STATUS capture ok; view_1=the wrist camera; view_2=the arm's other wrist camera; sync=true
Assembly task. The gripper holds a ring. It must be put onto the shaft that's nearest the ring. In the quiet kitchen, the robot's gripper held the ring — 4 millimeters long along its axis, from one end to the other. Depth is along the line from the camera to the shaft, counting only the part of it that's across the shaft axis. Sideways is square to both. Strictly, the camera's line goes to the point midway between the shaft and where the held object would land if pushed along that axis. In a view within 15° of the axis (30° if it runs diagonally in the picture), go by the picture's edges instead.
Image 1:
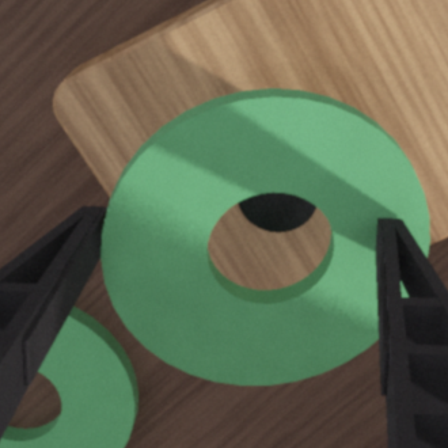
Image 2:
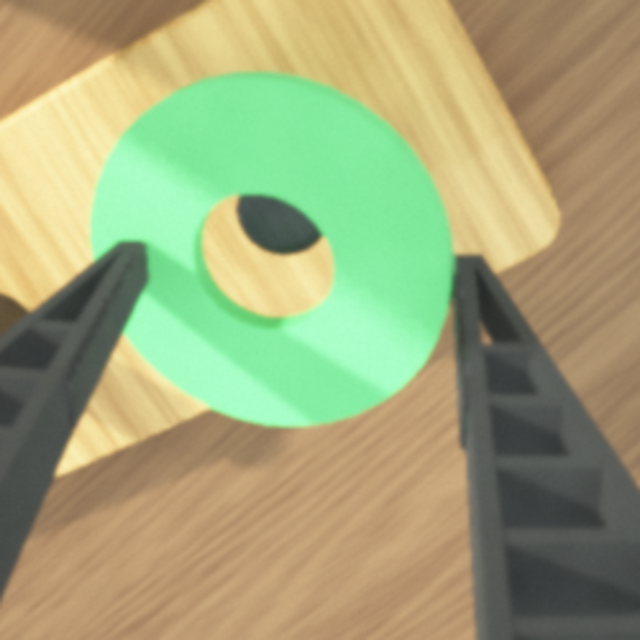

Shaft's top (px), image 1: (277, 196)
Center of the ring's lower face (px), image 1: (269, 236)
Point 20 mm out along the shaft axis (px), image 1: (267, 249)
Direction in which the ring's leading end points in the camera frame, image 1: [-0.20, -0.33, 0.92]
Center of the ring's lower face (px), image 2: (270, 251)
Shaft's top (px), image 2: (282, 212)
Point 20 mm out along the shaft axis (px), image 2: (265, 263)
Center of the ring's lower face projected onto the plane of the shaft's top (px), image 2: (283, 212)
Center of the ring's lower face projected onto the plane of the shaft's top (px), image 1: (277, 196)
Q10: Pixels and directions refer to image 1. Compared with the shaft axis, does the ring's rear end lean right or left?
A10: Right
